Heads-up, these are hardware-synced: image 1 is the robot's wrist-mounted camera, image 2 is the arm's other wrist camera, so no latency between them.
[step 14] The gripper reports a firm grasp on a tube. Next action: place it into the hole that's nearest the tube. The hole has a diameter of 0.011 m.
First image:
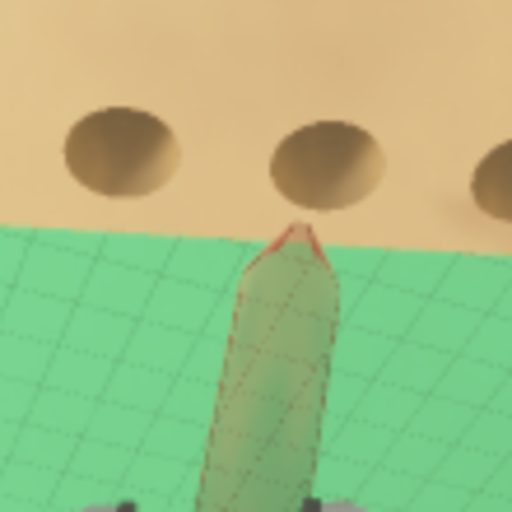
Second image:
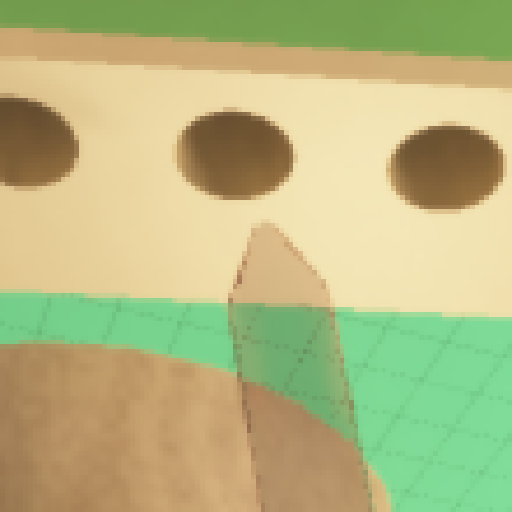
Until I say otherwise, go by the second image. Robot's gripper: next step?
Swing the tube's tail end 9 degrees to the left and 2 degrees nearer to the camera, pivoting on its tip. Move the tube 3.0 mm to the left. Then slide it straight in.
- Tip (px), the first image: (300, 231)
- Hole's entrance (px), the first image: (327, 167)
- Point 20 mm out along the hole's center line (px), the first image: (339, 319)
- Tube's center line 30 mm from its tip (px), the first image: (258, 470)
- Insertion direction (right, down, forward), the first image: [-0.02, -0.81, 0.59]
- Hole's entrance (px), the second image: (234, 156)
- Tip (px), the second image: (265, 230)
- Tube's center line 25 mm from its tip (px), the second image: (308, 464)
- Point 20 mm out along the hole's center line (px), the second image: (228, 324)
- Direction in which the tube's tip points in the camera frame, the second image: [-0.17, -0.87, 0.46]
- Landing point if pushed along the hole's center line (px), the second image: (267, 158)
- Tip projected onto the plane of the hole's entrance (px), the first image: (296, 165)
